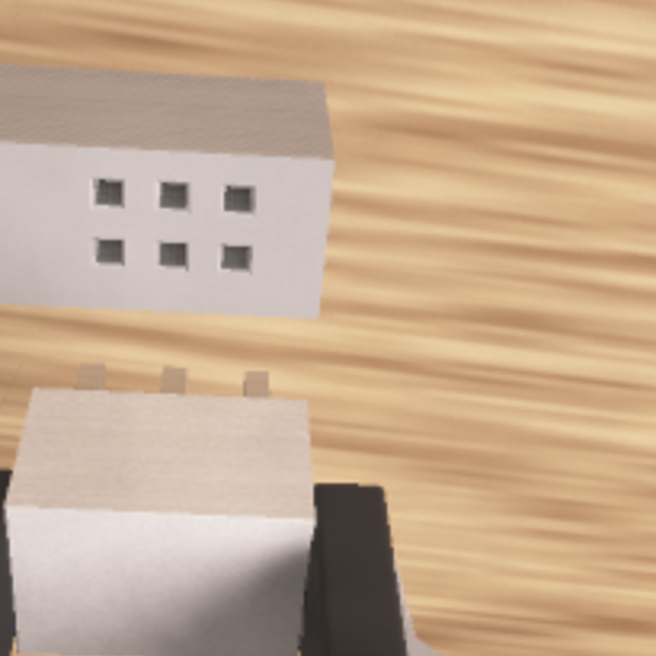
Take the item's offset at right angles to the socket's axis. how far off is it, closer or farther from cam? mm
farther, 1.4 mm
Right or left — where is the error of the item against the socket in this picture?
Right
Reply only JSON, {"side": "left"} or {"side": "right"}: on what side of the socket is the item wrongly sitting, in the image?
{"side": "right"}
